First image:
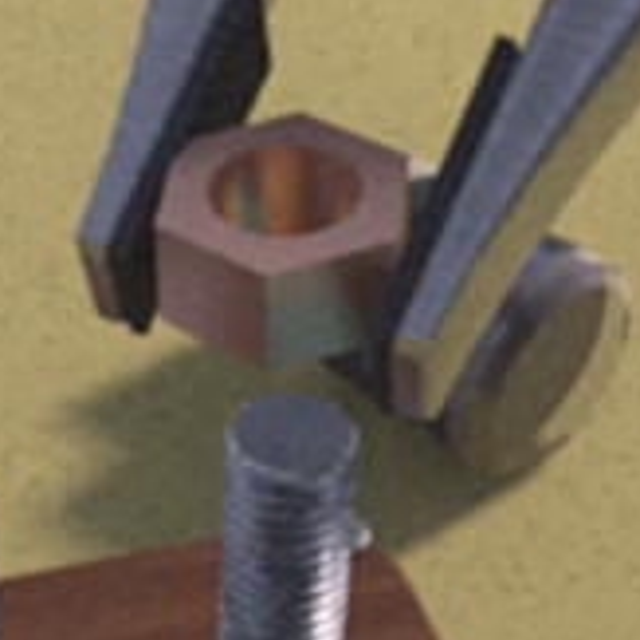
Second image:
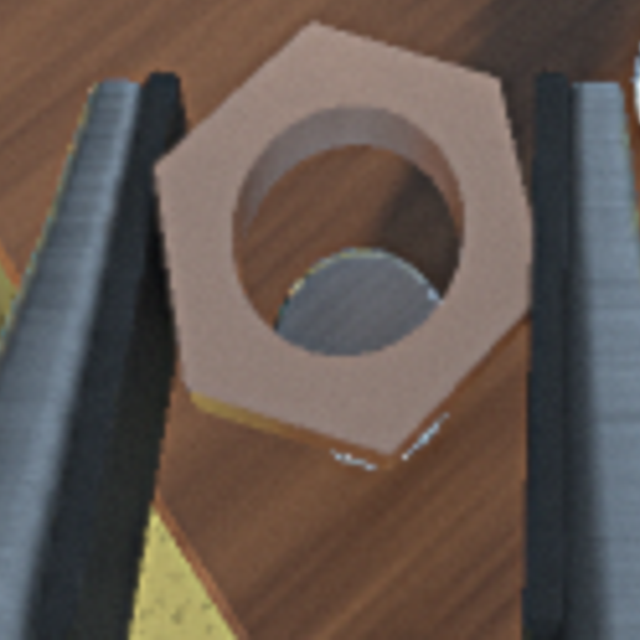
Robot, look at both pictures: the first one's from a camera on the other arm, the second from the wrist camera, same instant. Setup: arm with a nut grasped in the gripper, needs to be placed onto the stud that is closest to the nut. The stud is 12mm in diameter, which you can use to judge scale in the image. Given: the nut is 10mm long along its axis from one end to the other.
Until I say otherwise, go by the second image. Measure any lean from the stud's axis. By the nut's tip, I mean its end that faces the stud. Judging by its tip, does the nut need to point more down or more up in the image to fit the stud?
up
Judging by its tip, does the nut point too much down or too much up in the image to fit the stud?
down
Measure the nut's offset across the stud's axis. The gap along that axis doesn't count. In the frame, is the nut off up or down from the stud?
up
